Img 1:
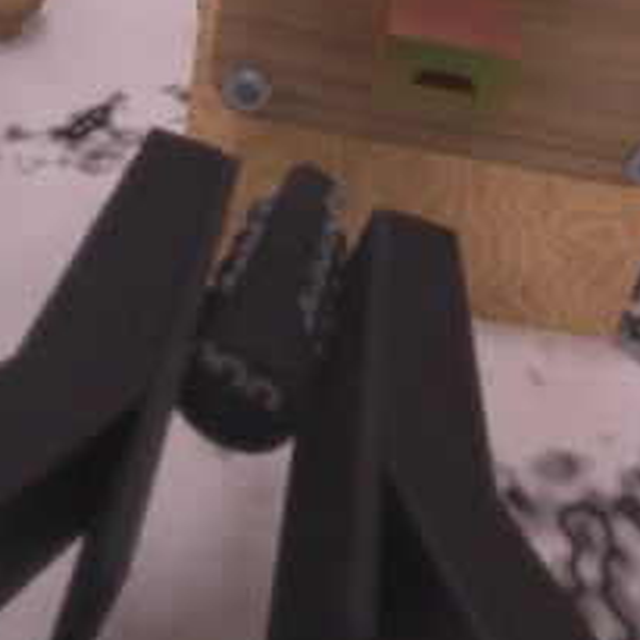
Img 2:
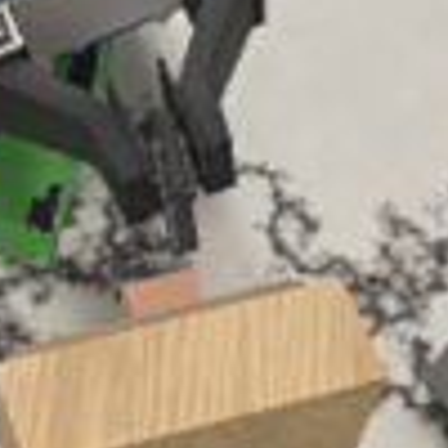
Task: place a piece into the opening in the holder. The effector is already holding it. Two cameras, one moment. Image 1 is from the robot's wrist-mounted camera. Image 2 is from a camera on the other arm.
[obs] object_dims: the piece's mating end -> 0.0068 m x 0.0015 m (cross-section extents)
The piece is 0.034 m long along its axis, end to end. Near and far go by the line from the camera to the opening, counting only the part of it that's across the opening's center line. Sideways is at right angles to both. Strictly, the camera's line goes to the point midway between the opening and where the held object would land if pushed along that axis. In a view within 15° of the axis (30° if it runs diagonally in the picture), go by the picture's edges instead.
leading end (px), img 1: (322, 178)
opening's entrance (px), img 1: (445, 81)
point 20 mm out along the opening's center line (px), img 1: (451, 201)
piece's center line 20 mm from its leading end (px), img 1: (279, 284)
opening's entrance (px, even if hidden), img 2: (155, 291)
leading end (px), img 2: (185, 253)
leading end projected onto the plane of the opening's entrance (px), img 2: (203, 296)
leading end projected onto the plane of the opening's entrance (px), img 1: (333, 105)
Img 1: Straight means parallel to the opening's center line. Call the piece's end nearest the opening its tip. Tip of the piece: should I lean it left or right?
Left.
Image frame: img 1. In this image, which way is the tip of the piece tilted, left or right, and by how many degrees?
Right, 5 degrees
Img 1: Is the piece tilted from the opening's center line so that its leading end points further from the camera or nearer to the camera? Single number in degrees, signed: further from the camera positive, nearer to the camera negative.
15
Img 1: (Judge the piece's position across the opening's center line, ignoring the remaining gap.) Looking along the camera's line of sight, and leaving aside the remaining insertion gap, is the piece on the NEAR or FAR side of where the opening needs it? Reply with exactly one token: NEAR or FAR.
FAR
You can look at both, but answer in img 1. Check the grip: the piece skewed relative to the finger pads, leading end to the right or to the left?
right
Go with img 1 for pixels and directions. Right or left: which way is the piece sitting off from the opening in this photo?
left
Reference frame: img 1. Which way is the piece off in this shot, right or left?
It's off to the left.
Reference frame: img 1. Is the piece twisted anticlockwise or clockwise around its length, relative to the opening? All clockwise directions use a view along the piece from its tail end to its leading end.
clockwise
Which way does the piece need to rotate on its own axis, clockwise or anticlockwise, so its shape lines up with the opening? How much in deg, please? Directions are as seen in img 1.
22 degrees anticlockwise
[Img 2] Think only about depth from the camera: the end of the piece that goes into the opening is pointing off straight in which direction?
Away from the camera
